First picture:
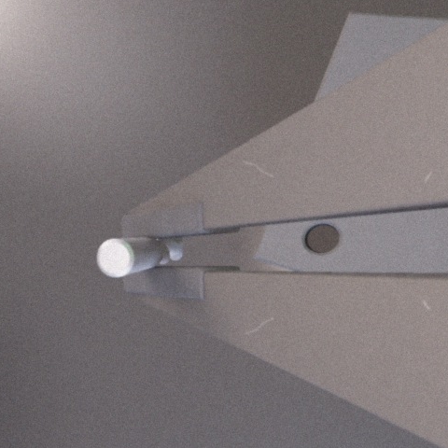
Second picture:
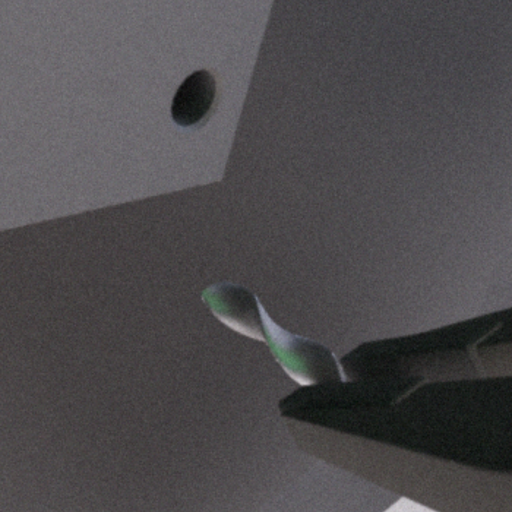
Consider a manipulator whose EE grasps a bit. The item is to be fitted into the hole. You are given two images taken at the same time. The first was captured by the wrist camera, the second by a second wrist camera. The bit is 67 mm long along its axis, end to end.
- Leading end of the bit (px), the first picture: (176, 248)
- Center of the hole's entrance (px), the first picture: (321, 238)
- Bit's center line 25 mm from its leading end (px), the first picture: (159, 250)
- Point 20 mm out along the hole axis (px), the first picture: (319, 237)
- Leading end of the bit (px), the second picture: (216, 290)
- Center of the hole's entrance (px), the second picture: (196, 101)
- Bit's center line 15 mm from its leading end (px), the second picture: (271, 333)
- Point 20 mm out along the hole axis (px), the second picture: (290, 170)
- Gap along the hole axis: 2.3 mm
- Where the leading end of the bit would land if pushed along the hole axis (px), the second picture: (208, 283)
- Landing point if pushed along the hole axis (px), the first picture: (178, 248)
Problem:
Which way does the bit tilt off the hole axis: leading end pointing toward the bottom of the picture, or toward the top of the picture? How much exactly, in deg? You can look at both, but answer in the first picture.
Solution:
1° up
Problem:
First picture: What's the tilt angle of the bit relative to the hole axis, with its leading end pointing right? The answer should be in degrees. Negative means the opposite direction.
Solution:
-5
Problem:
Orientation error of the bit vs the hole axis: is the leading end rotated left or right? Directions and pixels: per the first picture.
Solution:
Left
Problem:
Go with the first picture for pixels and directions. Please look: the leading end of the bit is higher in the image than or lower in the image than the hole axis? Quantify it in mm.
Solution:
2.9 mm lower
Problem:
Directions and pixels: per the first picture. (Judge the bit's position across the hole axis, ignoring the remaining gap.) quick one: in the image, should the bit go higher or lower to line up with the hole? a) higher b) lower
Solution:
a
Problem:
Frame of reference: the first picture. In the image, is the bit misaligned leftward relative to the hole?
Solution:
Yes
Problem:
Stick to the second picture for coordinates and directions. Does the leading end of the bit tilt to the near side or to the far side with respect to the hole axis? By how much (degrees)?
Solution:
3° to the far side
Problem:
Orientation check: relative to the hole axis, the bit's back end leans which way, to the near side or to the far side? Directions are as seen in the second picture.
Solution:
Near side
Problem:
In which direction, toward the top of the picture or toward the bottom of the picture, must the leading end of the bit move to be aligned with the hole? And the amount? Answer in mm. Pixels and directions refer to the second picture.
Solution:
20.7 mm up
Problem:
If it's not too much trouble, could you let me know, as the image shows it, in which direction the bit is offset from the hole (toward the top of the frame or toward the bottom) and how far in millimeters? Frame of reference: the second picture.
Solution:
Toward the bottom of the frame, 20.7 mm
